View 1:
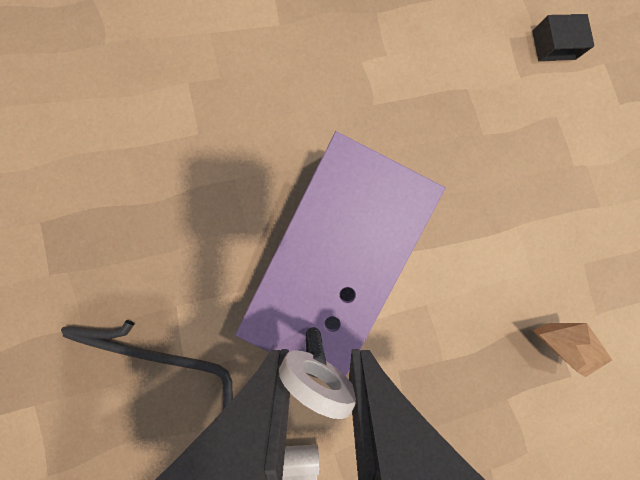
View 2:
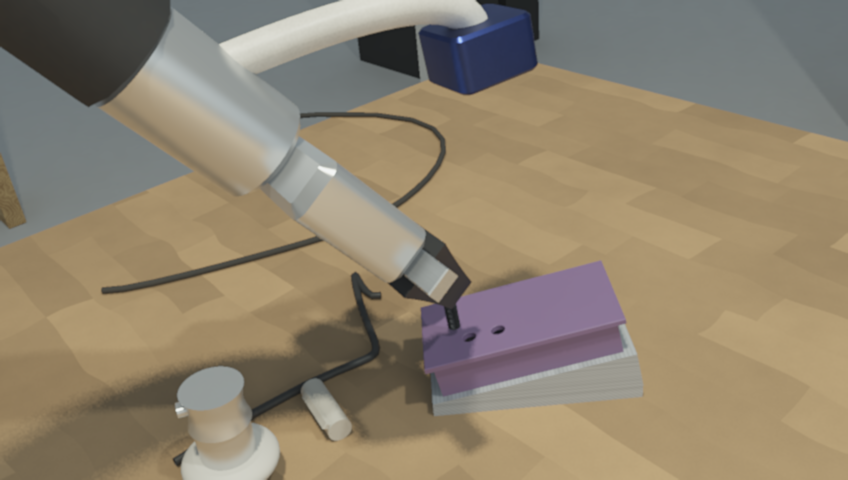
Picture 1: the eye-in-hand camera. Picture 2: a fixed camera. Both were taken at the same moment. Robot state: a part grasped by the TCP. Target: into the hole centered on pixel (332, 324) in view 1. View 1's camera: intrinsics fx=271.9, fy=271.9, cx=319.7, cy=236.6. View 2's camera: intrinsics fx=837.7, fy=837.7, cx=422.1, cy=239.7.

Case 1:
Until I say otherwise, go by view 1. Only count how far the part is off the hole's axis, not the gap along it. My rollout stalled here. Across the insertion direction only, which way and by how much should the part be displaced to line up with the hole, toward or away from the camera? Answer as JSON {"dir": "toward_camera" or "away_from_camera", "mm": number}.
{"dir": "toward_camera", "mm": 2}

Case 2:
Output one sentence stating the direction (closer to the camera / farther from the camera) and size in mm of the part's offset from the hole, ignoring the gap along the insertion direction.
The part is 2 mm farther from the camera.

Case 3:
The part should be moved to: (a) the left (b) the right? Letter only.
b

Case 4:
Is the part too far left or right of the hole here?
left

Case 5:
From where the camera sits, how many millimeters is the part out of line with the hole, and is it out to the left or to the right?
8 mm, to the left

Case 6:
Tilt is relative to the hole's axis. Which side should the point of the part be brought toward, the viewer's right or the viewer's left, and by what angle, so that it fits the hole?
The viewer's right, 4°

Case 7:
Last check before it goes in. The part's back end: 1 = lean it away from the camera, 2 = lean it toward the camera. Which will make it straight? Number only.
1

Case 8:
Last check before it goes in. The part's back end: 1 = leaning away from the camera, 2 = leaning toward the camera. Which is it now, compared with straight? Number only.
2
